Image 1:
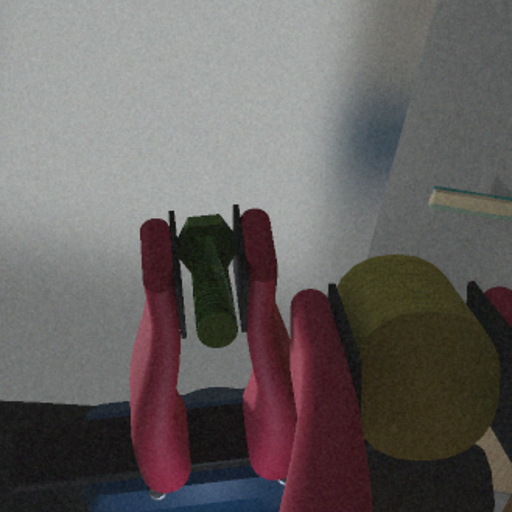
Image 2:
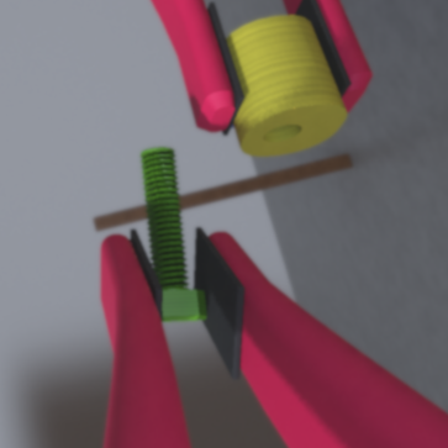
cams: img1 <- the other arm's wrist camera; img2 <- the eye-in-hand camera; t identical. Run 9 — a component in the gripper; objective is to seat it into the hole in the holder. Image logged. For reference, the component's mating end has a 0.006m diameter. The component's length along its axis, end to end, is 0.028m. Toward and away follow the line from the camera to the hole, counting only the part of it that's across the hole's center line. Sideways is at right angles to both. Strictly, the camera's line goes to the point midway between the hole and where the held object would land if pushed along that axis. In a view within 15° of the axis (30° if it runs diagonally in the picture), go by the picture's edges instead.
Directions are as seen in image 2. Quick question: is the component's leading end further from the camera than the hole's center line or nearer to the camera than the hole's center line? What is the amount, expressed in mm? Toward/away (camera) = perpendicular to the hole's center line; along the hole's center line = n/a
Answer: Nearer, 9 mm
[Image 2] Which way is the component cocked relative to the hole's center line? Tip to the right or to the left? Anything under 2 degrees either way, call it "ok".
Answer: Right
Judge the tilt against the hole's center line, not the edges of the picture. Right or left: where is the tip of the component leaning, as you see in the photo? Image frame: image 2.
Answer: right
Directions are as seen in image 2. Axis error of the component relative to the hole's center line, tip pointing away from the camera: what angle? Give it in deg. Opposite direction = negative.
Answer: -7
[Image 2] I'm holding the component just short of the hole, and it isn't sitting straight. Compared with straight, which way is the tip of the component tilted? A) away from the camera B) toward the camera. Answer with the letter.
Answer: B
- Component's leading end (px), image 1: (217, 331)
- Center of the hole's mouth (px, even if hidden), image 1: (379, 320)
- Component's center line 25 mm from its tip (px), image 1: (206, 245)
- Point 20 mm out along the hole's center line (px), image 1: (356, 266)
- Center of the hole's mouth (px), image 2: (282, 133)
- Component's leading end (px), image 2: (157, 151)
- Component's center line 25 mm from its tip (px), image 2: (173, 303)
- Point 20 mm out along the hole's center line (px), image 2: (320, 244)
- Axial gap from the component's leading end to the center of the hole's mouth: 1 mm
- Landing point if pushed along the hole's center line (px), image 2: (155, 144)
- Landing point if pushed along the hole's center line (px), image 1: (217, 336)
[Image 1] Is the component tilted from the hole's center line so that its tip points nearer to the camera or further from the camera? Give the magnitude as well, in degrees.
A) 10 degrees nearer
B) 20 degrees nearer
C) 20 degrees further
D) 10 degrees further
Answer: D
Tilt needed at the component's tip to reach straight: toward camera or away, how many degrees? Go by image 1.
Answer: Toward, 10°
